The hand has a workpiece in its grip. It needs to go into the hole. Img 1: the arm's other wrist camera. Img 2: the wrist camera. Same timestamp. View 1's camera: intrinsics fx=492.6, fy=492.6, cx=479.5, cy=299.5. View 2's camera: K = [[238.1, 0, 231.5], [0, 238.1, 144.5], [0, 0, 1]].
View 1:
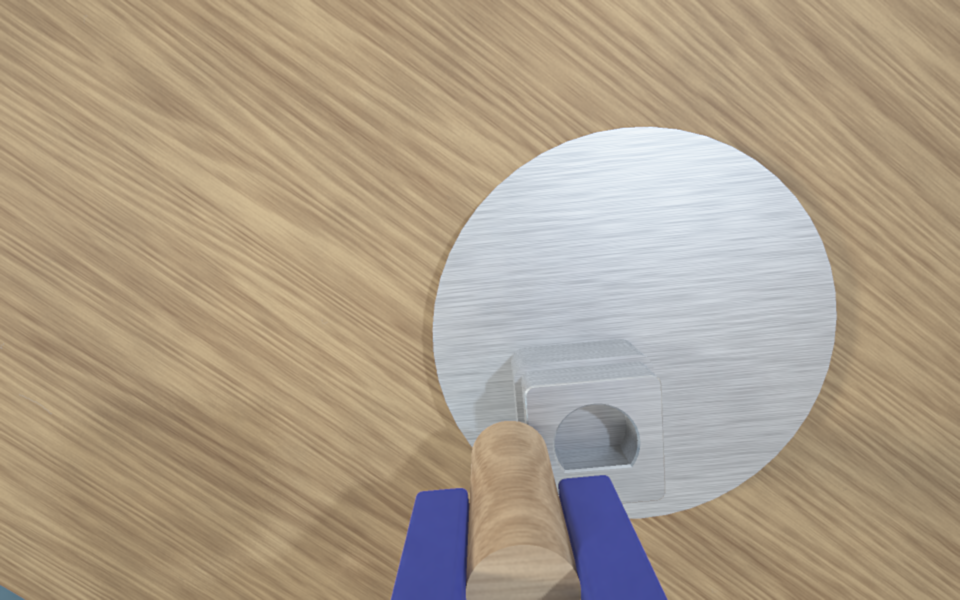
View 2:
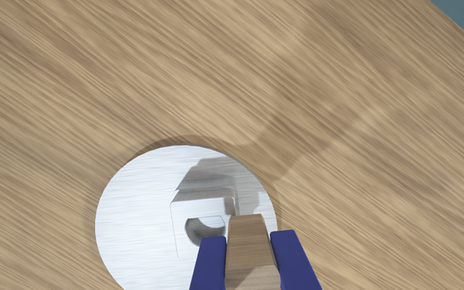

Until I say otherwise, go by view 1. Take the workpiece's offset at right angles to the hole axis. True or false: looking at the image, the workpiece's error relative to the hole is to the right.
False

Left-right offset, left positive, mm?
23.4 mm

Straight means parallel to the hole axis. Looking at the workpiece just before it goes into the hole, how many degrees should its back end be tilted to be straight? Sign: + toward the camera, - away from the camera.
+3°
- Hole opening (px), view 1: [596, 445]
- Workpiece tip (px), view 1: [509, 455]
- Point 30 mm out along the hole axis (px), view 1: [628, 510]
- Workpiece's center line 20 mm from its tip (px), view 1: [514, 501]
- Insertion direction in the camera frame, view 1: [0.01, -0.17, 0.99]
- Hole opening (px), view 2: [205, 229]
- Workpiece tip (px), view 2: [246, 224]
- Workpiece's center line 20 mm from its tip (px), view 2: [248, 243]
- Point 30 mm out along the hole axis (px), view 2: [196, 264]
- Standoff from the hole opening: 0.5 mm
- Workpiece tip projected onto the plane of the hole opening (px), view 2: [246, 224]
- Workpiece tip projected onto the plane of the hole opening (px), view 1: [509, 454]

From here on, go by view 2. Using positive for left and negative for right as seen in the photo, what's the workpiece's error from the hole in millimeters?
-23.2 mm

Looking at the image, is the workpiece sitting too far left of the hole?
No
